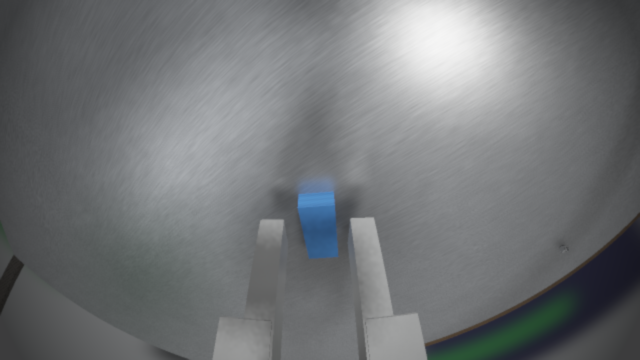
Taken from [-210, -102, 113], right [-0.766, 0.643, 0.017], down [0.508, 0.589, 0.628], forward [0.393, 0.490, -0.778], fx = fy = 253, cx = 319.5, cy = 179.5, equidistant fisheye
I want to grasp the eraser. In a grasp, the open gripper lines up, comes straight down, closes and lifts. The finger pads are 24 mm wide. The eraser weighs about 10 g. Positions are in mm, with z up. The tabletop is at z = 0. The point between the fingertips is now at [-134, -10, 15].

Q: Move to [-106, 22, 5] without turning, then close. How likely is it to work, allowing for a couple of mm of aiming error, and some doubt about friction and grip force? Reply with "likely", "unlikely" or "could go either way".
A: could go either way

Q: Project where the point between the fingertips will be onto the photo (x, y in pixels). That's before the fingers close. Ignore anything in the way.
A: [317, 257]

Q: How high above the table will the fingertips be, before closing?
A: 5 mm

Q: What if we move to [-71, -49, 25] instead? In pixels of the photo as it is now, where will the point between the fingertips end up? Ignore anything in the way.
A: [205, 252]

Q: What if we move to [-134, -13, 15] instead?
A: [314, 229]

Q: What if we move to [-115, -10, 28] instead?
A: [294, 260]

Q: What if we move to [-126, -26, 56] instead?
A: [285, 287]

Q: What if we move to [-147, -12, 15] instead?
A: [332, 221]

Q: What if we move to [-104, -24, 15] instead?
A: [268, 240]
